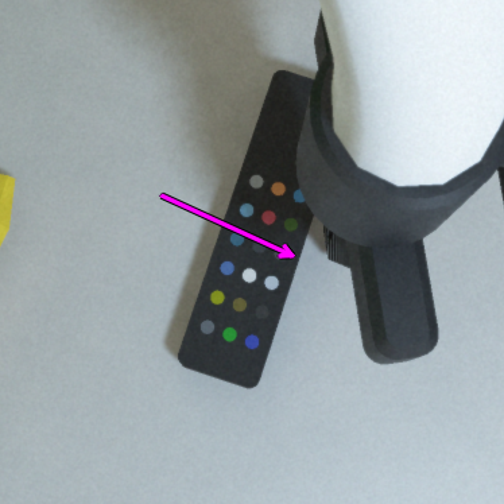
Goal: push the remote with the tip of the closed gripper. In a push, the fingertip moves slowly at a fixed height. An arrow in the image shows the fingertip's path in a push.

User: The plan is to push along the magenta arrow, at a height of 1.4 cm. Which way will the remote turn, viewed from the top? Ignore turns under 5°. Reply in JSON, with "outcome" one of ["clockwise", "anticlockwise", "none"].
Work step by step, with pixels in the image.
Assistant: The push goes from (162, 195) to (292, 255).
In the image, it goes mostly right.
The center of mass is at (265, 227).
The push's line passes below the center of mass.
Pushing right, below the center of mass, turns it counterclockwise.
Answer: {"outcome": "anticlockwise"}
